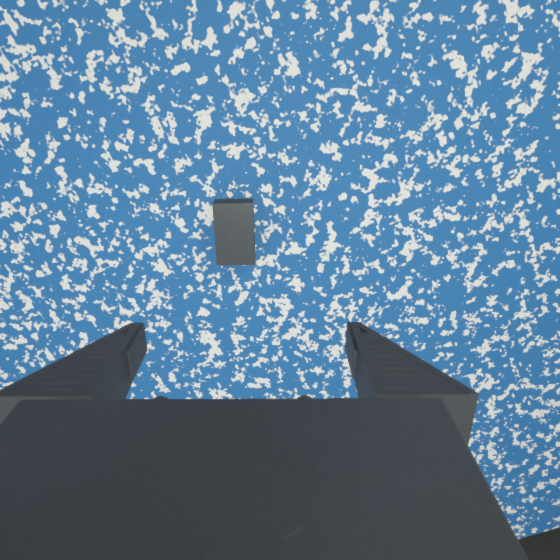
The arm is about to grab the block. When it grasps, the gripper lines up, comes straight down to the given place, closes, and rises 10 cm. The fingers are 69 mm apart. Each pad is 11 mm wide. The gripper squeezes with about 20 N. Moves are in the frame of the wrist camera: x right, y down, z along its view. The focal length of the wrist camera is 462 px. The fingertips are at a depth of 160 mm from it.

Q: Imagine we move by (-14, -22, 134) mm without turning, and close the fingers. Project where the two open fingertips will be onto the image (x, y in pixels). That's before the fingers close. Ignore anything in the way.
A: (184, 276) and (293, 276)

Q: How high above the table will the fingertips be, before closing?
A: 5 mm

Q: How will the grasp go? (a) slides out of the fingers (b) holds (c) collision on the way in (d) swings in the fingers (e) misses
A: e

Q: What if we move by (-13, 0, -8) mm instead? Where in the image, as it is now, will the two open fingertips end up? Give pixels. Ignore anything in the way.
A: (98, 339) and (308, 338)

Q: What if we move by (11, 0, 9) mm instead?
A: (184, 333) and (372, 332)

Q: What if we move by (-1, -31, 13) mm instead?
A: (153, 249) and (339, 249)

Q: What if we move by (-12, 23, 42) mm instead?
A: (147, 377) and (305, 377)

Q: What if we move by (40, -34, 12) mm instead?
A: (262, 242) and (447, 241)

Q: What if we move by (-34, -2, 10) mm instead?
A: (61, 327) and (250, 327)

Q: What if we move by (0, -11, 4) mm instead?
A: (149, 302) and (344, 302)

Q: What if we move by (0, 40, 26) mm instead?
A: (164, 428) and (336, 427)
